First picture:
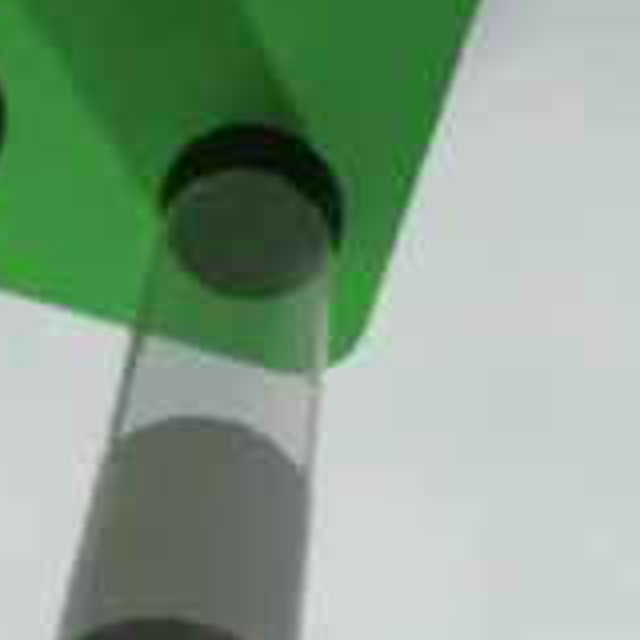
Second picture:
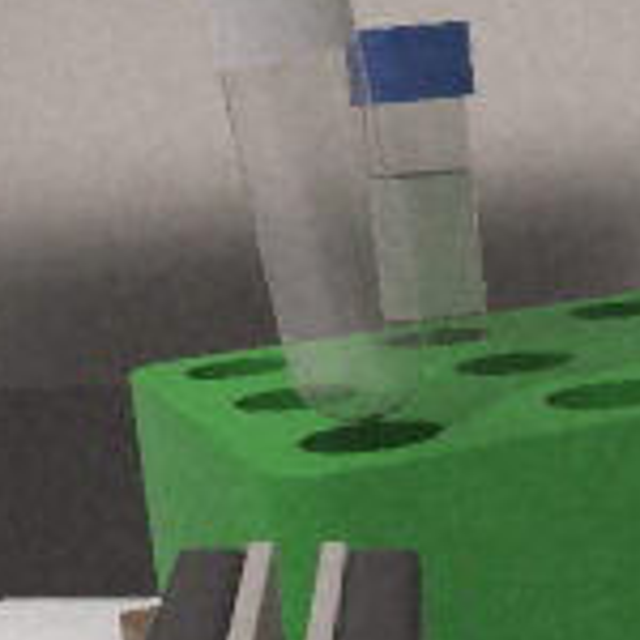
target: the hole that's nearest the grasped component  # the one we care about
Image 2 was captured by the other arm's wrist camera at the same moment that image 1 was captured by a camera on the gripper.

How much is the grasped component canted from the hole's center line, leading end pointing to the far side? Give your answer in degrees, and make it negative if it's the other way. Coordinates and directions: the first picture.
-7

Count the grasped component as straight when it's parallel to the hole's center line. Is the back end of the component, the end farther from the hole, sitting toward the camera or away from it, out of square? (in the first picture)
Away from it

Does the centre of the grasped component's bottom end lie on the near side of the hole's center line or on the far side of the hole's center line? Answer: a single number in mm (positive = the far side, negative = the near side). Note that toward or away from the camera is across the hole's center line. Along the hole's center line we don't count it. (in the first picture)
0

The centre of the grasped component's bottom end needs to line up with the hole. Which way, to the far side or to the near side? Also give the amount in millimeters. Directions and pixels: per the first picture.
0 mm
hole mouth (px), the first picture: [251, 214]
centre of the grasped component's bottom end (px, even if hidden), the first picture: [249, 220]
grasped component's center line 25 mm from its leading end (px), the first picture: [225, 368]
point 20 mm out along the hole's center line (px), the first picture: [235, 302]
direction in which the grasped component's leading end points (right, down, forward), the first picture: [0.02, -0.65, 0.76]
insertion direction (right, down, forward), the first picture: [0.00, -0.56, 0.83]
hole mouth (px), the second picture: [370, 436]
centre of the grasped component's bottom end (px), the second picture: [370, 418]
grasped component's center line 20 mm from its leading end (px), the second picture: [334, 256]
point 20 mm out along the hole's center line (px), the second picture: [352, 271]
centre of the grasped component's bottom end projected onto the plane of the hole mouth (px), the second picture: [372, 435]
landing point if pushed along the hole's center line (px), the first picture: [251, 211]

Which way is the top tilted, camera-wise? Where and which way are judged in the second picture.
Toward the camera.

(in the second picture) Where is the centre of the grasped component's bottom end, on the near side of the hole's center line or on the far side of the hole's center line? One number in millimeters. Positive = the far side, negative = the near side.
0
